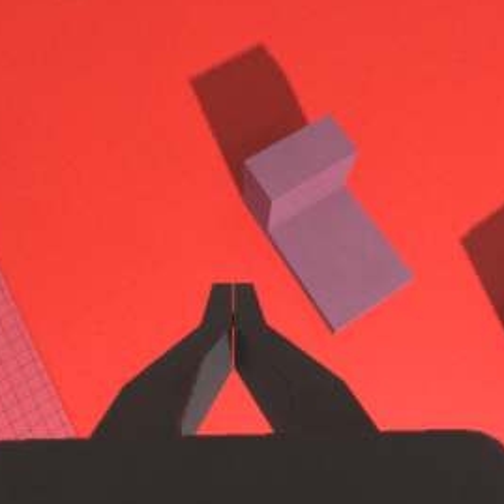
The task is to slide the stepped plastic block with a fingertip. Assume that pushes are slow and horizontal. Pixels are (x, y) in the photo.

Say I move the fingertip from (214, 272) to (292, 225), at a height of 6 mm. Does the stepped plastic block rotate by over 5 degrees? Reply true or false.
false
